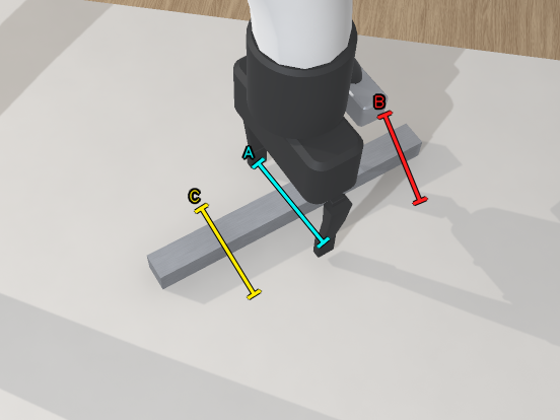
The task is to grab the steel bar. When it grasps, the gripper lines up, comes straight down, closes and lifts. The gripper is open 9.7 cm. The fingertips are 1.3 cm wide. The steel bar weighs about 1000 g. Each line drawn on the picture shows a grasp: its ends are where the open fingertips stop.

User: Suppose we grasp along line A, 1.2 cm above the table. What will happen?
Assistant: It's held firmly, and lifts cleanly.
